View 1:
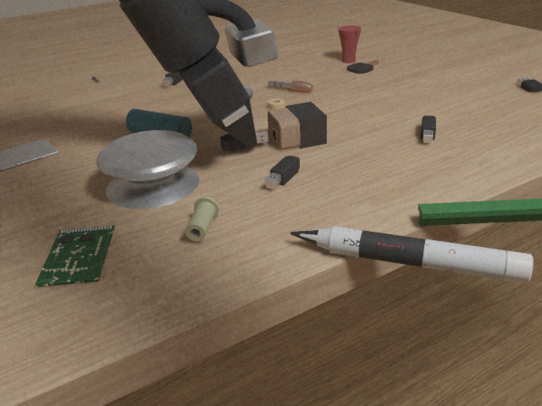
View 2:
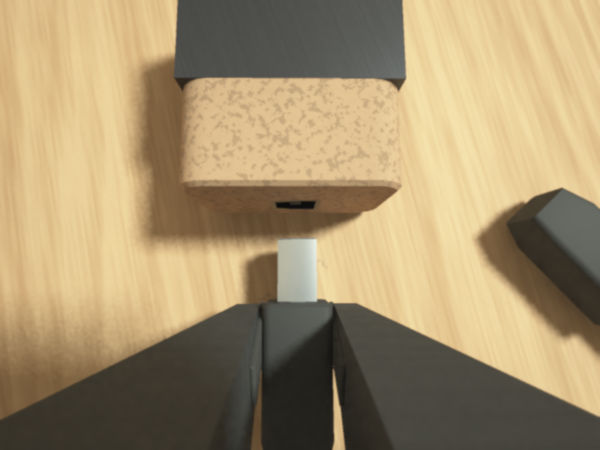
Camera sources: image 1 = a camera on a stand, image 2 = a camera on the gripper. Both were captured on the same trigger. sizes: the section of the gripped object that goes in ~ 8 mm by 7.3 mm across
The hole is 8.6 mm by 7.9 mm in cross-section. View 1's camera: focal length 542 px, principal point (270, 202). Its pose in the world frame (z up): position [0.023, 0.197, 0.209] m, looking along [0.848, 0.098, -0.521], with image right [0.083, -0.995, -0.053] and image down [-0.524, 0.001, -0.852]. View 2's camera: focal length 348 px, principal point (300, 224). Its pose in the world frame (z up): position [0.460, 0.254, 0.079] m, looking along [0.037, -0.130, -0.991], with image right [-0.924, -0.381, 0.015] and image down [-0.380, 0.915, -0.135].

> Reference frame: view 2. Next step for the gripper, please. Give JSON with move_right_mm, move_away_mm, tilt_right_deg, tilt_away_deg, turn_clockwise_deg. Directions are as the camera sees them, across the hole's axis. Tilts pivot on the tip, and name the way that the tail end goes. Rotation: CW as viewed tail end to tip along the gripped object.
{"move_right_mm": -0.3, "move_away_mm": 0.0, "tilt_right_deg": 0, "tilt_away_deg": 0, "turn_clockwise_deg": 0}
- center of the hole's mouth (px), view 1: (274, 134)
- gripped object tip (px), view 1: (266, 135)
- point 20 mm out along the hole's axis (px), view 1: (252, 138)
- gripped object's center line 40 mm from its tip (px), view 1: (223, 143)
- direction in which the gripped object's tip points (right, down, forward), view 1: [0.95, -0.20, 0.24]
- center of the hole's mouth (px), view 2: (295, 205)
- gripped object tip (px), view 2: (296, 240)
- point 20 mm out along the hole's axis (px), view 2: (295, 306)
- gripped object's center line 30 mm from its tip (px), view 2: (297, 398)
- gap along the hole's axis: 7 mm
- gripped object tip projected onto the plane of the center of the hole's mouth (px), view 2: (296, 205)
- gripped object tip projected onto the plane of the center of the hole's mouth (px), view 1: (274, 134)
